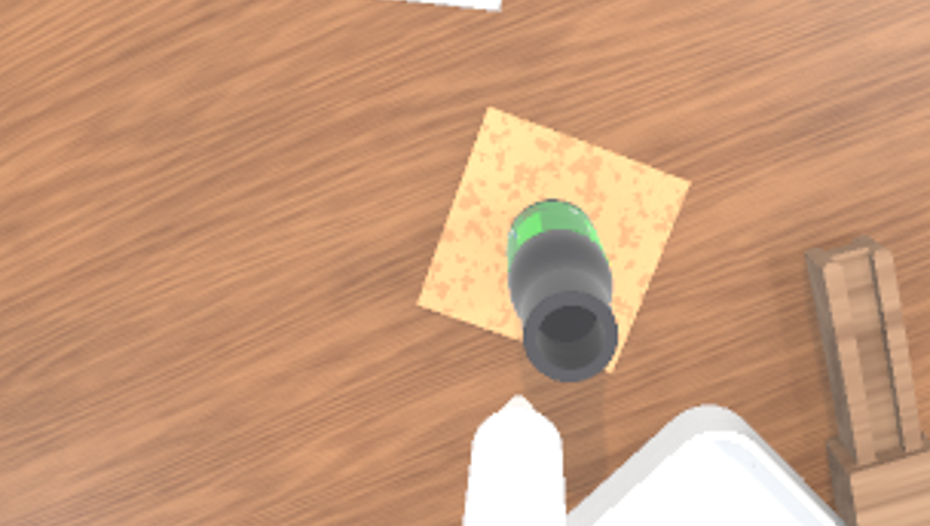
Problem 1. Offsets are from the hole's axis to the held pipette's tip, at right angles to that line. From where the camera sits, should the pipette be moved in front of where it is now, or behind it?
behind
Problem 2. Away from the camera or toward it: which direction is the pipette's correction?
Away from the camera.
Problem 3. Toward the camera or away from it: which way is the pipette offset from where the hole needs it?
Toward
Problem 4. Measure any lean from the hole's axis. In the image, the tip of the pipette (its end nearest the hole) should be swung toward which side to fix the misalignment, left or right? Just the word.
left
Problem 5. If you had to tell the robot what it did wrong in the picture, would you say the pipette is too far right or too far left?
I'd say it's too far left.
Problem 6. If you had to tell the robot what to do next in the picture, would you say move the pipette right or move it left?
I'd say move it right.
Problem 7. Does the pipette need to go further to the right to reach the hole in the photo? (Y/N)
Y
